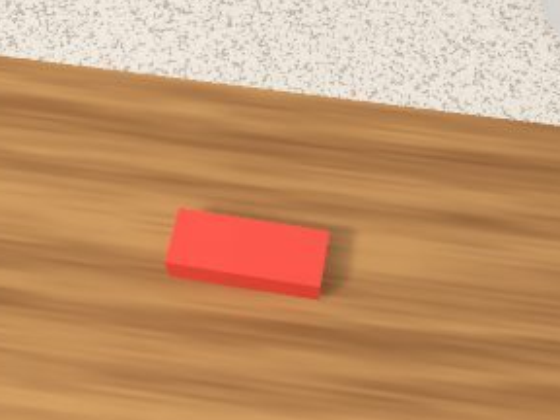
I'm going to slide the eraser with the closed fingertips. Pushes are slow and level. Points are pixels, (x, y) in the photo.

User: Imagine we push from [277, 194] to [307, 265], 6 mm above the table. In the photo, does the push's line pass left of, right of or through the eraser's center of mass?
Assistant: Right of it

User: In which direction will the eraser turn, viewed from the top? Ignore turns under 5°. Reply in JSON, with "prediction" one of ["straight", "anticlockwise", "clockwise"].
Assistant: {"prediction": "clockwise"}
